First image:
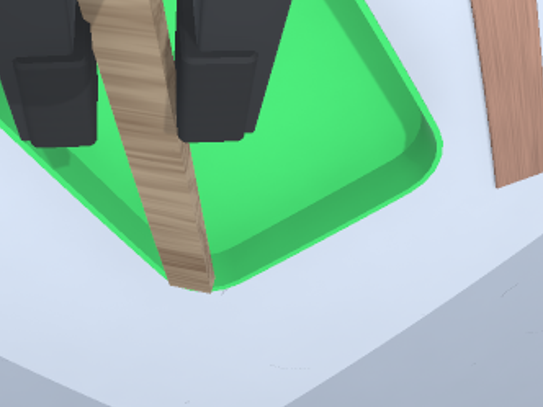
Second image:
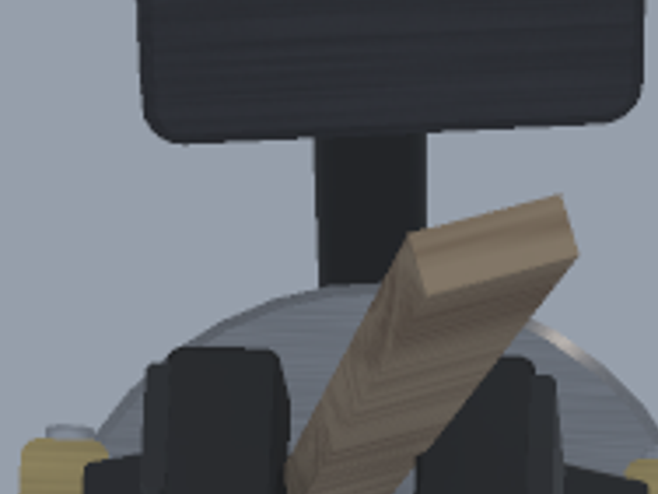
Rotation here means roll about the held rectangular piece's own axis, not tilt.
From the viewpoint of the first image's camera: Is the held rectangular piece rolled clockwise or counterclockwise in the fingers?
Clockwise
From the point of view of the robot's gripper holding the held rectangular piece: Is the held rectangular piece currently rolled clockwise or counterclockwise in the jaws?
Clockwise
